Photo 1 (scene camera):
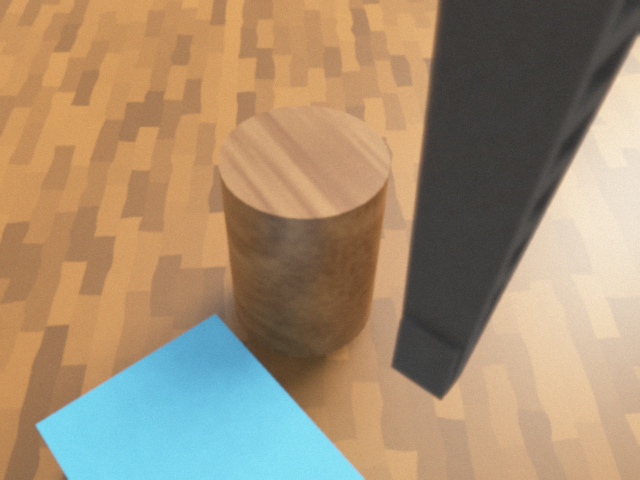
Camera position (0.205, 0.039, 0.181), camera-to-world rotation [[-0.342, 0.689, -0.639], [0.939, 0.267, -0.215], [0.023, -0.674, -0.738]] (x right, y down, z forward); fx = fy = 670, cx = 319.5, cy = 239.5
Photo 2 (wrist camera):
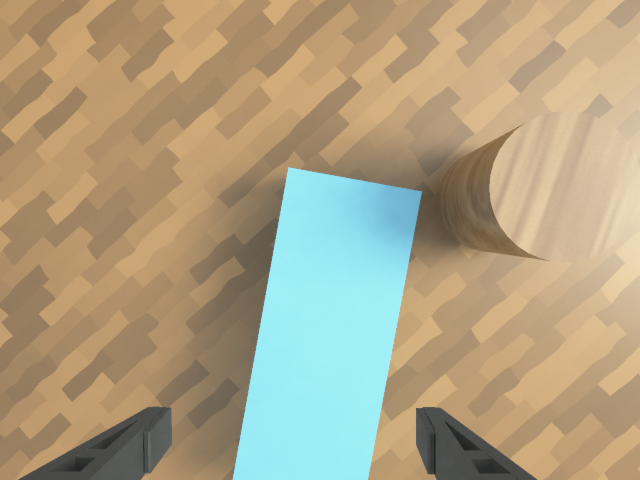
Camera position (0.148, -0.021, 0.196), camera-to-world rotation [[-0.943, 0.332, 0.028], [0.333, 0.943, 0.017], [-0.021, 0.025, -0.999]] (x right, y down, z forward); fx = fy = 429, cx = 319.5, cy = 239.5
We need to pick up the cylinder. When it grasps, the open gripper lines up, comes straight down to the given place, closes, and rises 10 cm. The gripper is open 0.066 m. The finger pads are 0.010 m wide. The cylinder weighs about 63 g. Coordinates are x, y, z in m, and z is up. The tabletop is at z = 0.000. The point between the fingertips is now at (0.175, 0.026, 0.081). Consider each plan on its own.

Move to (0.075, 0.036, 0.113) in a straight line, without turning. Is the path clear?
Yes.

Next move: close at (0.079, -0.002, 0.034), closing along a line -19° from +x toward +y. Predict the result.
It's held firmly, and lifts cleanly.

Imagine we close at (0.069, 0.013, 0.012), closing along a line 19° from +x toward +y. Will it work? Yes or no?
No
